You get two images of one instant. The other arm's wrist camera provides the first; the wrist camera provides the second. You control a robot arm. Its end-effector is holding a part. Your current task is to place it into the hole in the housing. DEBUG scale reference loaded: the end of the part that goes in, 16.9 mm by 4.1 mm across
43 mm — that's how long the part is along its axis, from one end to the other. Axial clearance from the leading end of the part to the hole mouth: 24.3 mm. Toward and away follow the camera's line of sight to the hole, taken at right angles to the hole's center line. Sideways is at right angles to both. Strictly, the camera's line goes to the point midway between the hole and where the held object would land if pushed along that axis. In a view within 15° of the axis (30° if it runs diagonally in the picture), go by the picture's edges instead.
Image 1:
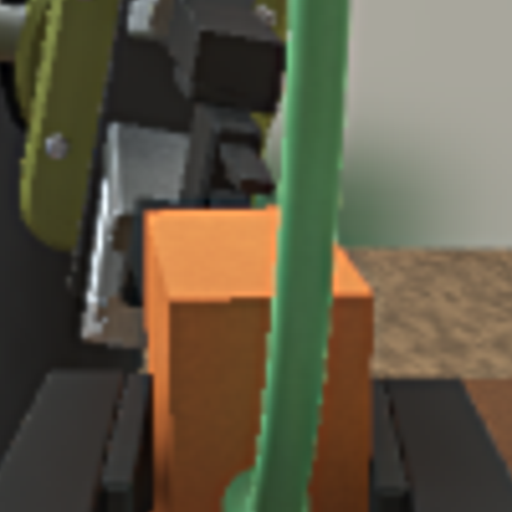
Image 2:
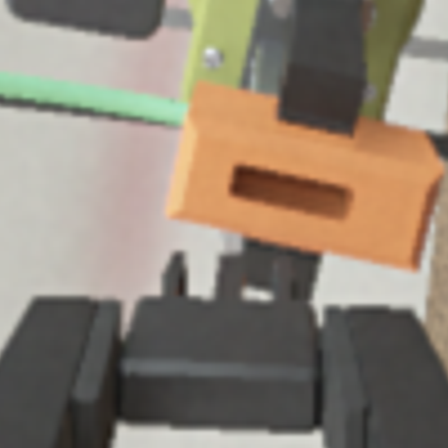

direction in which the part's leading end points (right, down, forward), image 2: [0.07, -0.17, 0.98]
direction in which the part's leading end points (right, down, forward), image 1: [0.06, 0.16, -0.99]
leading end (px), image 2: [231, 267]
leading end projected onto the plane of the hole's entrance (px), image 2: [236, 217]

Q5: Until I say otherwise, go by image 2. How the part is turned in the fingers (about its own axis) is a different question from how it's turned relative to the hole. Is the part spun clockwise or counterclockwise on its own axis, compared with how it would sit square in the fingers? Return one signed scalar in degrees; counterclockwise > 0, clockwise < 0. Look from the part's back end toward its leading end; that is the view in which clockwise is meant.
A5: 0
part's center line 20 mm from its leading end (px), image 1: [227, 204]
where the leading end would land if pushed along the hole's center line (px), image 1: [277, 305]
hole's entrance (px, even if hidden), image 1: [222, 373]

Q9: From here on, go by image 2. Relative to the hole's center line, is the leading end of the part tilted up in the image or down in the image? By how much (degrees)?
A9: 0 degrees

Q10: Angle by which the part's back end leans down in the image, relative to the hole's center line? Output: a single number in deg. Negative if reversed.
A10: 0
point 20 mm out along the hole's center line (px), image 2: [292, 230]
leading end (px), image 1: [246, 244]

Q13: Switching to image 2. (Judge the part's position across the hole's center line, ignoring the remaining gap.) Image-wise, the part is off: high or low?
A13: Low

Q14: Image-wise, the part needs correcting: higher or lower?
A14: Higher
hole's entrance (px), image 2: [290, 192]
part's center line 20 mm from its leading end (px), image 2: [225, 320]

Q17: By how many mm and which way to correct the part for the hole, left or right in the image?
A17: 8 mm right

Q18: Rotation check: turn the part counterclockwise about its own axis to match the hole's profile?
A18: no

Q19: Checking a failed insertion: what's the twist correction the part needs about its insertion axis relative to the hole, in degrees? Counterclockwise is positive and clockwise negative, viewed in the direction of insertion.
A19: -11°

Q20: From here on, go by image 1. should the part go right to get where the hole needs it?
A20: no

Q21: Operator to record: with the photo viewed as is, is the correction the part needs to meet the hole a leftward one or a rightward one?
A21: Leftward

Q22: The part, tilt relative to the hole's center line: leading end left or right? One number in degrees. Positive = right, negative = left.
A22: 0
